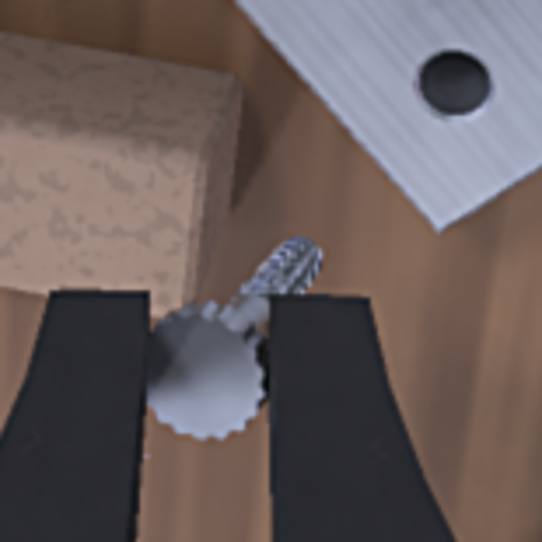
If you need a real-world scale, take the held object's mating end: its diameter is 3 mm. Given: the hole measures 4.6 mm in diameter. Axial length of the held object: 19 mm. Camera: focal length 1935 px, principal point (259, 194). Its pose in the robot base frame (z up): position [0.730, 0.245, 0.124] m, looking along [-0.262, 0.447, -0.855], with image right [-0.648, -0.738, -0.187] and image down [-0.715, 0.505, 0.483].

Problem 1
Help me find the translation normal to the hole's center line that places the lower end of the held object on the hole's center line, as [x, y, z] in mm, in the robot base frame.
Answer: [0.8, -11.6, 0.0]
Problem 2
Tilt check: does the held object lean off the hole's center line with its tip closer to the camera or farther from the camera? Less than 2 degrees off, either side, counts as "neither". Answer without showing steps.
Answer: Farther
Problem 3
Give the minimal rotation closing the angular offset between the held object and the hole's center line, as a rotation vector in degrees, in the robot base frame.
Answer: [-2, -13, 0]
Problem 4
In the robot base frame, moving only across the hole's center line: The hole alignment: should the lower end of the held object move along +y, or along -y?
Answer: -y
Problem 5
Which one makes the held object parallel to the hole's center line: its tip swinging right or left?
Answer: Left
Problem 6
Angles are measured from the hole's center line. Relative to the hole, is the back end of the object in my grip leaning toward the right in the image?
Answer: No
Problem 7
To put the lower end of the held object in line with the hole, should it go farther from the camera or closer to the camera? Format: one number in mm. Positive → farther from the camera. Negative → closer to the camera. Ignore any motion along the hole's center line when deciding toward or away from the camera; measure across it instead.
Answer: -10
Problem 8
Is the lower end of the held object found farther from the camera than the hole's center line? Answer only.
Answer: Yes
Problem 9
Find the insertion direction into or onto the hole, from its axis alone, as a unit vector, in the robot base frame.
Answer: [0.00, 0.00, -1.00]
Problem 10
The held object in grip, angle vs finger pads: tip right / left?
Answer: Right
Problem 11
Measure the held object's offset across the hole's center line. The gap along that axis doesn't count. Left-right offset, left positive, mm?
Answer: 6 mm
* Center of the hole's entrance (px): (454, 85)
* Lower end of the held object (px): (300, 258)
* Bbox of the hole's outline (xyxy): [418, 53, 490, 118]
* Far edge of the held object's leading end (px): (294, 279)
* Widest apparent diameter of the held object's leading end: 48 px
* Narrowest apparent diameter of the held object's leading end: 43 px
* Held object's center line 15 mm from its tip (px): (225, 346)
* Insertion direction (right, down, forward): [0.19, -0.48, 0.86]
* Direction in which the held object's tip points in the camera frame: [0.30, -0.29, 0.91]
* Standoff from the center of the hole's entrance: 9 mm
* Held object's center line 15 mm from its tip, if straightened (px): (255, 397)
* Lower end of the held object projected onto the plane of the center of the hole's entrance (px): (324, 187)
